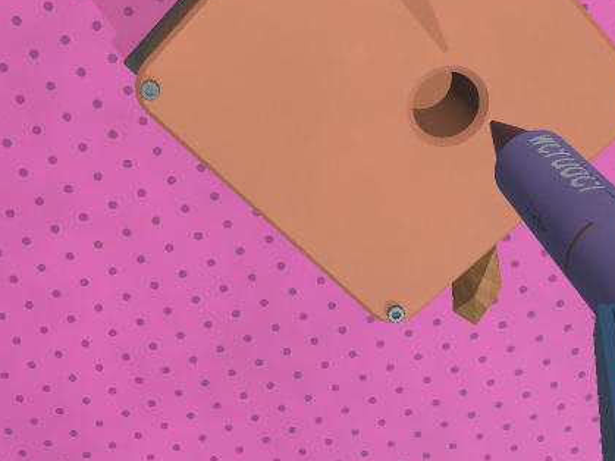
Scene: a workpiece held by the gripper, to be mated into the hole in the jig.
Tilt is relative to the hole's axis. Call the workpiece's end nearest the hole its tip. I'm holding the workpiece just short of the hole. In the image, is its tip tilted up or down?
Up

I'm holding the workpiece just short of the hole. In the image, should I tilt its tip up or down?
Down

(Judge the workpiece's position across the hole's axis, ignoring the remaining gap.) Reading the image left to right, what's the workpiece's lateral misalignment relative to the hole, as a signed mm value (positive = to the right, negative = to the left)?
+8 mm

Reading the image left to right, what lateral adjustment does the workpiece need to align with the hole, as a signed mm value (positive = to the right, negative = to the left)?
-8 mm

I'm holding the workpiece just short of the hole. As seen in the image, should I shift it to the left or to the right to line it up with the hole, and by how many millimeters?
To the left, 8 mm

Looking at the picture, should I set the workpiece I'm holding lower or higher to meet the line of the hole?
higher

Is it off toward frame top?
No
